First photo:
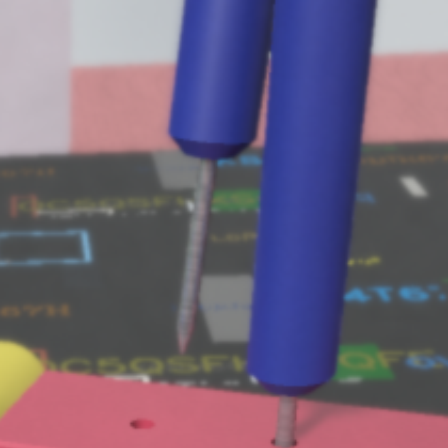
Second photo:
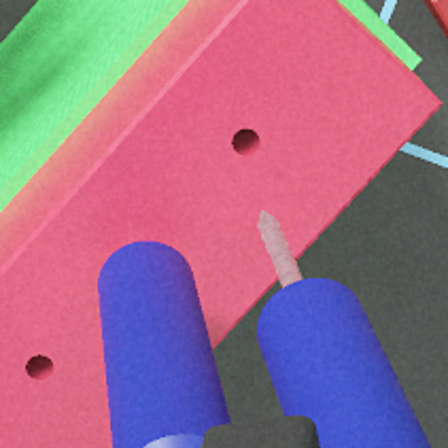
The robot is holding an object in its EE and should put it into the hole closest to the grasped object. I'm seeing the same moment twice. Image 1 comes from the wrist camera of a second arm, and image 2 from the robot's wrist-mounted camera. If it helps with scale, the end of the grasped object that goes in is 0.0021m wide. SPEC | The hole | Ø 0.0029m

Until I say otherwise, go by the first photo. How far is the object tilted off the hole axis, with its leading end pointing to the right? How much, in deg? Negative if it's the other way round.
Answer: -5

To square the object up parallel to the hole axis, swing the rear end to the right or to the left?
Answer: Left

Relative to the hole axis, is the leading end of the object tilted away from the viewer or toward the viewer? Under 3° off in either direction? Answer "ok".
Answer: Toward

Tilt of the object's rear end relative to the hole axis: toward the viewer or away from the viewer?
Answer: Away

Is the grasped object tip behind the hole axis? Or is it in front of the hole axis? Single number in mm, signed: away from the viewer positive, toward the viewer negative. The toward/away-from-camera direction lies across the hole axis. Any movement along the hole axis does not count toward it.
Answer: +3

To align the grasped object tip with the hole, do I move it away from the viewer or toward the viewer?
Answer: Toward

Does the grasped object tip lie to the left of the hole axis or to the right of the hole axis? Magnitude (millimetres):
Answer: Right, 4 mm

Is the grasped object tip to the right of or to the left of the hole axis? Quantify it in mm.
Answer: Right, 4 mm
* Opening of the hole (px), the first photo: [142, 424]
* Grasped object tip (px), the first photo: [182, 353]
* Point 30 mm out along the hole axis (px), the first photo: [153, 162]
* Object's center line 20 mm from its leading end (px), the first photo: [206, 174]
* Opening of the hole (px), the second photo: [245, 142]
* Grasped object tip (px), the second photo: [262, 211]
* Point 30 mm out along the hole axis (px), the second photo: [287, 237]
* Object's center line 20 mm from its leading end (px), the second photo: [302, 305]
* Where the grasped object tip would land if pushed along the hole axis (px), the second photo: [253, 188]
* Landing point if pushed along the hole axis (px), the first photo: [178, 414]

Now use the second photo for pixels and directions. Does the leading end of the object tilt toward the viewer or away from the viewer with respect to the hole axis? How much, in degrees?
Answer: Toward, 7°
